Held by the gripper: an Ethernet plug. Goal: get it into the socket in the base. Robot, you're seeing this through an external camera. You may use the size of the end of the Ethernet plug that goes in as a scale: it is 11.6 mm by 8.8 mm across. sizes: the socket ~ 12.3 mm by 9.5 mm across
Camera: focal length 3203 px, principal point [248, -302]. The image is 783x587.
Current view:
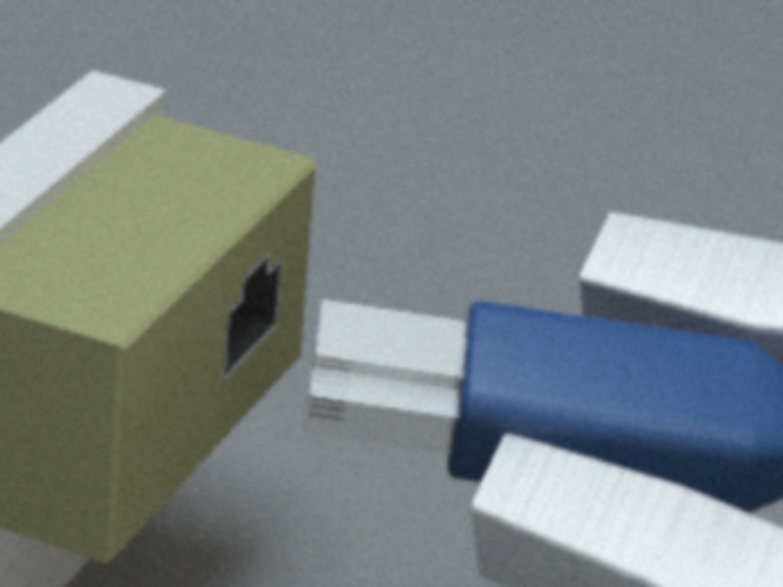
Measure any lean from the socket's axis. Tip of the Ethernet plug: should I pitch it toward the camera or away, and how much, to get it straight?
Away, 20°
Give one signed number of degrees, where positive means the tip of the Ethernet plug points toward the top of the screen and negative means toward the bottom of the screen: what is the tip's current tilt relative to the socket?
-8
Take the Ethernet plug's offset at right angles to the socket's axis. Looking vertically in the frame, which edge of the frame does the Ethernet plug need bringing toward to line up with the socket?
The top edge
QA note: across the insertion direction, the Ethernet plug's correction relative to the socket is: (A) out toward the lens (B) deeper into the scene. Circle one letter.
B
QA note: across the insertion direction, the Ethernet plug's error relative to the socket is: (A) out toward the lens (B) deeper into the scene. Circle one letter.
A
